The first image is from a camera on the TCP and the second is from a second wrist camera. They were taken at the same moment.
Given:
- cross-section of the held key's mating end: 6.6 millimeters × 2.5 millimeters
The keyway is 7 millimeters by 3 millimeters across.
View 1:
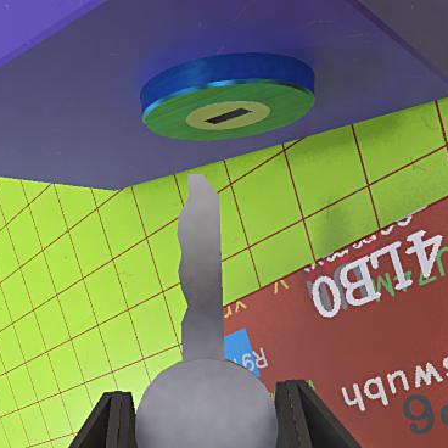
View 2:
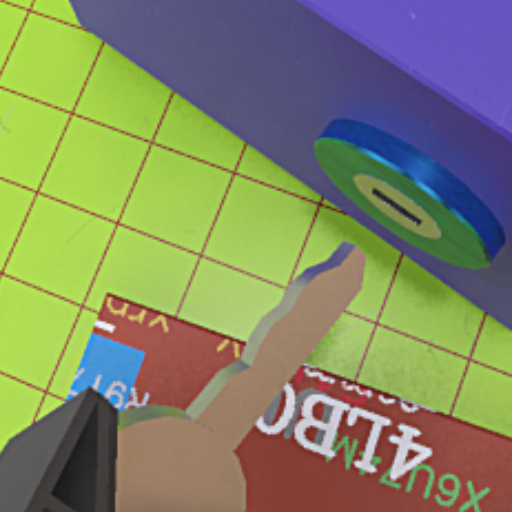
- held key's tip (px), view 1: (195, 176)
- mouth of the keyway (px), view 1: (227, 116)
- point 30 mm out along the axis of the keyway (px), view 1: (239, 320)
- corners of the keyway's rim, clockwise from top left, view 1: (203, 120), (241, 107), (252, 111), (215, 124)
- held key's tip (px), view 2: (354, 248)
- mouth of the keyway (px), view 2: (396, 206)
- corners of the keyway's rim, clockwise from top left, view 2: (374, 186), (422, 220), (419, 225), (371, 192)
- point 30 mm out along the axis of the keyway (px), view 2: (248, 401)
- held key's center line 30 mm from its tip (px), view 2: (188, 457)
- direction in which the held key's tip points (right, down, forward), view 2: [0.64, -0.76, 0.12]
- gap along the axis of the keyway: 9 mm
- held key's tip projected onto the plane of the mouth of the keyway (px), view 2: (401, 187)
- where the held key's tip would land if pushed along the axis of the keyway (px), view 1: (189, 106)

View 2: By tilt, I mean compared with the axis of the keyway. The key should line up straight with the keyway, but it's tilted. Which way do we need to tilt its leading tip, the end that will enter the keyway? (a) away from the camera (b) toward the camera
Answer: b

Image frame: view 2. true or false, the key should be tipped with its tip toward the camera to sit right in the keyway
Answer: true

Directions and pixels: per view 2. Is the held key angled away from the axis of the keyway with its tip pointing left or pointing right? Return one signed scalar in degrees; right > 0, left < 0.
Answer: +1

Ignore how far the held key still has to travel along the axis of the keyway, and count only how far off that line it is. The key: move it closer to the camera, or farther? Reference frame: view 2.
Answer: Farther

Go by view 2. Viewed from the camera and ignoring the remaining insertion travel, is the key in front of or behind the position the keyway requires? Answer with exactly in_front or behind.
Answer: in_front

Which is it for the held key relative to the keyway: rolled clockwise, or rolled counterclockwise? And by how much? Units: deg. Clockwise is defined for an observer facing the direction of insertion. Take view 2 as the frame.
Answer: clockwise, 39 degrees

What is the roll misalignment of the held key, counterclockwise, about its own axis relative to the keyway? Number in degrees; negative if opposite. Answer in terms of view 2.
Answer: -39

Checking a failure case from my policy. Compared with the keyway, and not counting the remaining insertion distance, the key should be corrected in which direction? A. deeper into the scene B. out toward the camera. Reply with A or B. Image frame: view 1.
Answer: A

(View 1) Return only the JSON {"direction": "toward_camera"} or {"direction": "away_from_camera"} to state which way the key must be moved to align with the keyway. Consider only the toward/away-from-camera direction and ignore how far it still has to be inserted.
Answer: {"direction": "away_from_camera"}
